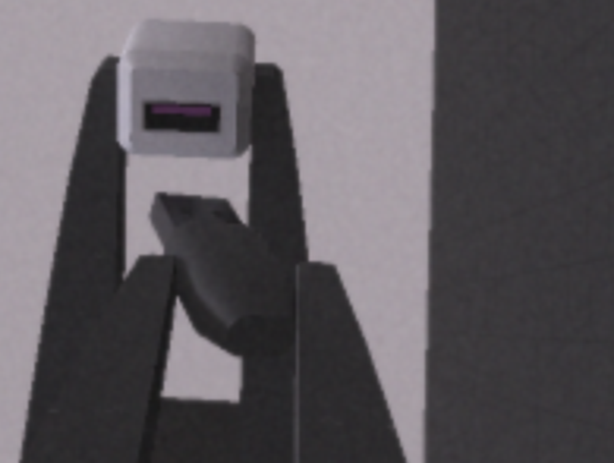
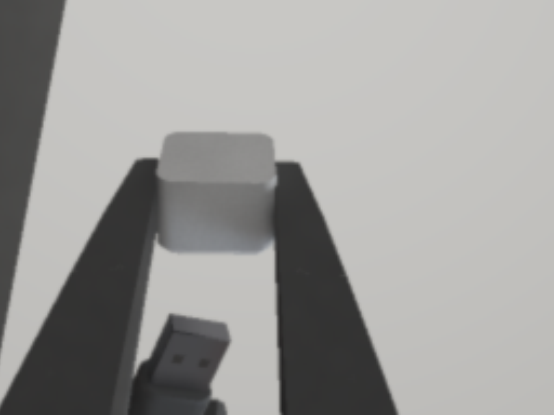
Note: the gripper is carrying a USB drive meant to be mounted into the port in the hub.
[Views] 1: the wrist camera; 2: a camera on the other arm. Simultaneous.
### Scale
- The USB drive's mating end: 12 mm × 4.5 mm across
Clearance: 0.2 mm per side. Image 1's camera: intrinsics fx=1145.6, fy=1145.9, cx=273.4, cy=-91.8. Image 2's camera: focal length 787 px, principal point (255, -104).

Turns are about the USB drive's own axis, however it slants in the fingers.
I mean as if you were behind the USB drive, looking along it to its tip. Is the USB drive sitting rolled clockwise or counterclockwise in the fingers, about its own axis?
Clockwise

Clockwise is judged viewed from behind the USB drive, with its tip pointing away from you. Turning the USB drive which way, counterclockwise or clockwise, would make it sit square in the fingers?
Counterclockwise

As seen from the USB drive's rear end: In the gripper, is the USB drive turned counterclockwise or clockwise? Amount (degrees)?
14° clockwise

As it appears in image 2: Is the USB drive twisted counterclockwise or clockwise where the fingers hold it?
Counterclockwise
